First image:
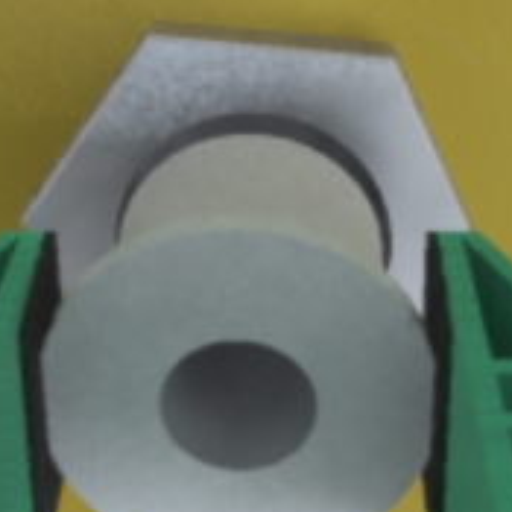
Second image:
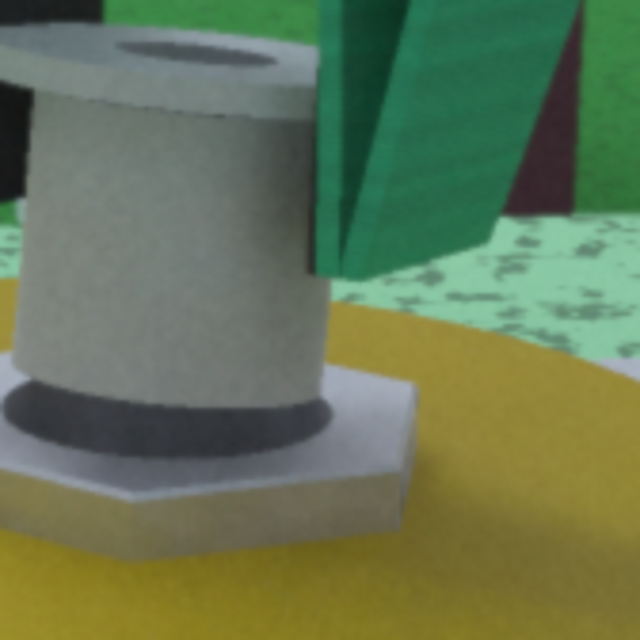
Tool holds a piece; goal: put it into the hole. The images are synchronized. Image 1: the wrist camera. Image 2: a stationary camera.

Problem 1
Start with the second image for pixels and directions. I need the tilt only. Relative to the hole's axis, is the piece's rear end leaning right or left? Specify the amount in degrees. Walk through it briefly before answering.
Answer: Leading end at (166, 375)
20 mm back along its center line: (196, 56)
If it were straight, that would be at (173, 60)
The difference has a component of 22.7 px right
At about 16.4 px/mm, that's 22.7 / 16.4 = 1.4 mm
Its rear end leans asin(1.4 / 20) = 4° that way, so its leading end points left
So: 4° right

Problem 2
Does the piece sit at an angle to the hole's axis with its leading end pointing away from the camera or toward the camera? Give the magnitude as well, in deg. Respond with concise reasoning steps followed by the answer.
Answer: If it were straight, the piece would be seen about 73° from end-on
It's seen about 80° from end-on
Its rear end leans 80 - 73 = 7° away from the camera, so its leading end points toward the camera
So: 7° toward

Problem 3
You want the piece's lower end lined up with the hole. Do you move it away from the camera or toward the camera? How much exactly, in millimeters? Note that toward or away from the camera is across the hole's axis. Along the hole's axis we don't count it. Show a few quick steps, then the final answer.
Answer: The second image: leading end at (166, 375), hole at (167, 409)
The first image: leading end at (250, 252), hole at (253, 244)
Let g be the gap along the axis, d the offset away from the second image's camera, and s the offset to the right in the second image
s ≈ 0.0 mm
In the second image it looks 2.1 mm out along the axis: 0.96 g + 0.29 d = 2.1
In the first image it looks 0.6 mm out along the axis: 0.38 g + 0.74 d + 0.55 s = 0.6
Solving: g = 2.3 mm, d = -0.4 mm
So: 0.4 mm away
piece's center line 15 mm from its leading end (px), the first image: (241, 363)
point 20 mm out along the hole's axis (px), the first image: (242, 360)
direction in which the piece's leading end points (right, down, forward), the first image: [0.02, -0.55, 0.84]
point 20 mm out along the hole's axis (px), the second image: (173, 95)
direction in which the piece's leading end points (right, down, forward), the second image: [-0.10, 0.97, 0.22]
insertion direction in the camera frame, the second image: [-0.04, 0.94, 0.33]
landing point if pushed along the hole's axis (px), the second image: (166, 410)
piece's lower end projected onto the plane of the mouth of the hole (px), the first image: (251, 241)
